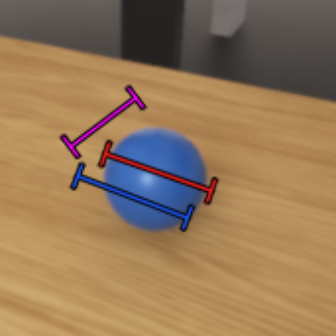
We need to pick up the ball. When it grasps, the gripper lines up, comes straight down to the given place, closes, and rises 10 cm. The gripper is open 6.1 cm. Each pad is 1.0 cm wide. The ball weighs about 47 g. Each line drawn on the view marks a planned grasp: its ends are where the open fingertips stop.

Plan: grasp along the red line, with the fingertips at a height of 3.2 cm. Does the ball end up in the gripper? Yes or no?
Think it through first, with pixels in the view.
Open fingertips: [105, 153] and [211, 190]
Way in: clear.
The fingers overlap it by 2.1 cm from their tips.
Width at the pads: 5.1 cm
Once gripped, the pads press on it about 10° from head-on.
Weight: about 47 g
Center of mass: [155, 179], 0.1 cm horizontally from the middle of where it's gripped
The pads can hold that.
Answer: Yes
